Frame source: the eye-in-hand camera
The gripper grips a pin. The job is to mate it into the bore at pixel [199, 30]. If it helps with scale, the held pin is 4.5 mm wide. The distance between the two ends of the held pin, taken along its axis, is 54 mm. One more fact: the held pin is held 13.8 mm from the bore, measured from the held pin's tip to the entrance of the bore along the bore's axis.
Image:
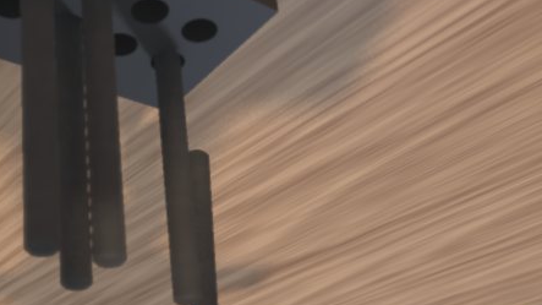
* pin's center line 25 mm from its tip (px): (203, 290)
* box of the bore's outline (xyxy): [181, 18, 217, 42]
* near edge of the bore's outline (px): (198, 18)
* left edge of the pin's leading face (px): (186, 155)
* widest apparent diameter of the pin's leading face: 20 px
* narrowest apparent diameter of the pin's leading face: 10 px
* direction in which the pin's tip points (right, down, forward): [-0.05, -0.95, 0.32]
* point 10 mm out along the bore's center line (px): (204, 84)
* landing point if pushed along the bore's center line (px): (189, 86)
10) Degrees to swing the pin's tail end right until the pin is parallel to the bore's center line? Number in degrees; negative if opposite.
2
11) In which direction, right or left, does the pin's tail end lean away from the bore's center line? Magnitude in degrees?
left, 2°
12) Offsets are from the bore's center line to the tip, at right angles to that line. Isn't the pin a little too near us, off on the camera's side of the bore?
No
